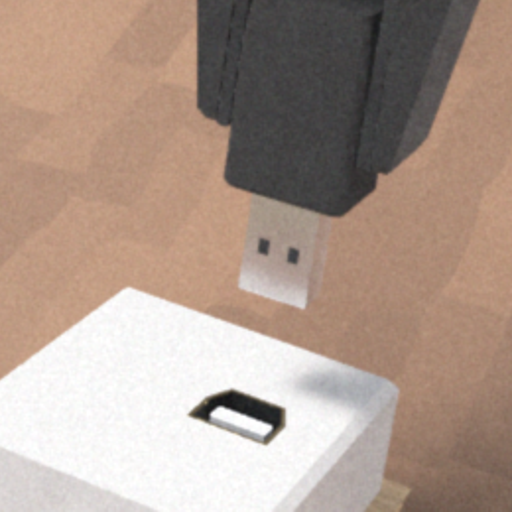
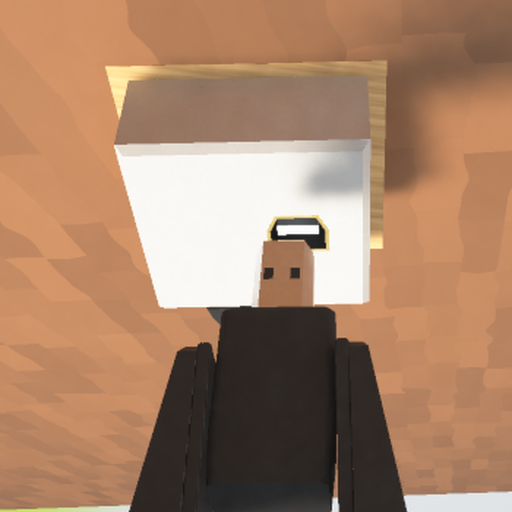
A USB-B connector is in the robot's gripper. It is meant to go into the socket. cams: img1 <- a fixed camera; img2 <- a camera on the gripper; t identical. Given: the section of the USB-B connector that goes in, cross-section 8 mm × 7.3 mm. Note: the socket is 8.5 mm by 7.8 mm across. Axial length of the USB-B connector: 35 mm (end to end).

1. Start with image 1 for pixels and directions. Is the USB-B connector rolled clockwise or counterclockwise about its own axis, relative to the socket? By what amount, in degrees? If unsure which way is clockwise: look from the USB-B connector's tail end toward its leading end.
0°

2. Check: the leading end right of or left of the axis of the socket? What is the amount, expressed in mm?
Right, 2.2 mm

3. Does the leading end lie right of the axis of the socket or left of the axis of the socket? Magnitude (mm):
Right, 2.2 mm

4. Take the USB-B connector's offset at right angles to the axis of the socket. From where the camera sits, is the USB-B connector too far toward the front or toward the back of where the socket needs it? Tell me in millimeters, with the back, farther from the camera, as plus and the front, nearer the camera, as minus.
+9.3 mm

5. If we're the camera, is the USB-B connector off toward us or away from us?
away from us

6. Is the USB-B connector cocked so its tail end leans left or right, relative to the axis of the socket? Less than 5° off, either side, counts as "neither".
neither

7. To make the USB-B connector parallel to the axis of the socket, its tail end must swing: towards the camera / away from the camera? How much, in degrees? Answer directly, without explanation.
Towards, 1°
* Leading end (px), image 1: [284, 288]
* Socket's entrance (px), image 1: [242, 414]
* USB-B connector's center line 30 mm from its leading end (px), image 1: [323, 32]
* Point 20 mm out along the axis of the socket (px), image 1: [270, 245]
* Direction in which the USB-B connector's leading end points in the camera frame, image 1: [-0.12, 0.96, 0.24]
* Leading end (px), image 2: [285, 255]
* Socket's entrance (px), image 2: [297, 233]
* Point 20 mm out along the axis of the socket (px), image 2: [295, 347]
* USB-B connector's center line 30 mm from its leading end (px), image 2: [272, 464]
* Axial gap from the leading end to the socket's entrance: 11.1 mm
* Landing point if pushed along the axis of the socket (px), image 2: [287, 194]
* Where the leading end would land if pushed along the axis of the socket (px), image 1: [269, 377]

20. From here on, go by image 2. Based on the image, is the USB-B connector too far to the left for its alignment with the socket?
Yes

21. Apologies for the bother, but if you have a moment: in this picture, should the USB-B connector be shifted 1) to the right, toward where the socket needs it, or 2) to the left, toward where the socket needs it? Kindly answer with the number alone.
1
